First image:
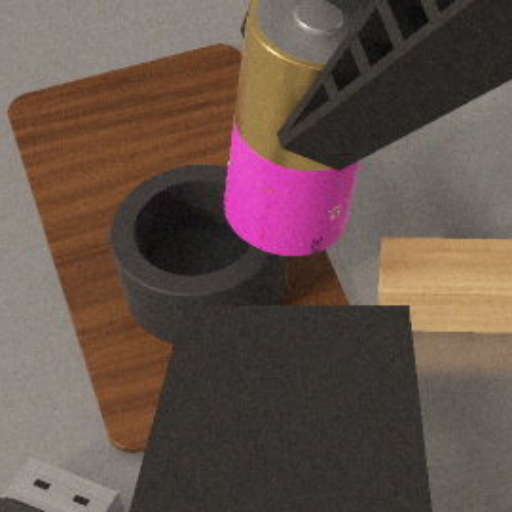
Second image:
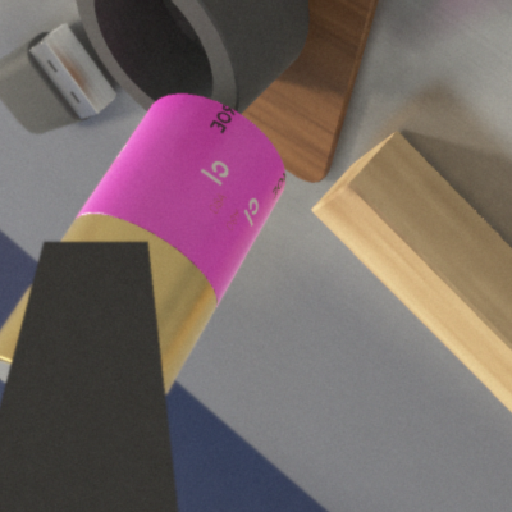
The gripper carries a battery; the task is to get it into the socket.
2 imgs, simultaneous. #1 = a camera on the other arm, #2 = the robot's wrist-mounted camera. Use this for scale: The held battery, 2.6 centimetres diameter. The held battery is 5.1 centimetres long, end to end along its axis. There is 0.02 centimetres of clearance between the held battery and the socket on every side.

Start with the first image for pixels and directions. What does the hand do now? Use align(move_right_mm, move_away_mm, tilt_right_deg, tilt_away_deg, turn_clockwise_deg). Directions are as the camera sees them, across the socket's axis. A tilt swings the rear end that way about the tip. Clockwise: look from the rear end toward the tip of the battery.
align(-19.4, 4.0, -12, -1, 0)

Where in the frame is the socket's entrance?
(195, 227)

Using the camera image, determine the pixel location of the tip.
(285, 211)

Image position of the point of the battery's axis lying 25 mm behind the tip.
(300, 122)

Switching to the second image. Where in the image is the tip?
(215, 152)

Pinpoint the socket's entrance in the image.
(152, 47)

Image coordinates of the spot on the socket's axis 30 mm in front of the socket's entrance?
(26, 163)

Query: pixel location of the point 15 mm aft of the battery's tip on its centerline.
(172, 221)

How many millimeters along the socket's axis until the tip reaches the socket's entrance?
5 mm

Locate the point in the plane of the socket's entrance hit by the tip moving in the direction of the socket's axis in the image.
(236, 131)

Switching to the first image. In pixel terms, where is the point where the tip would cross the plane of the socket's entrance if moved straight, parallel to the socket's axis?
(287, 228)
